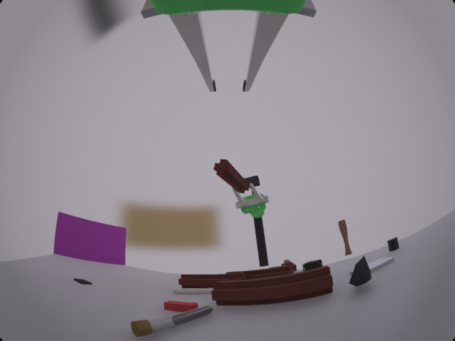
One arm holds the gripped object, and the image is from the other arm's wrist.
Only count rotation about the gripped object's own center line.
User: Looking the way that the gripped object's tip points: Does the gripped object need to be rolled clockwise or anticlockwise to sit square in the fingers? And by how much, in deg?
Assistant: 23.3 deg clockwise
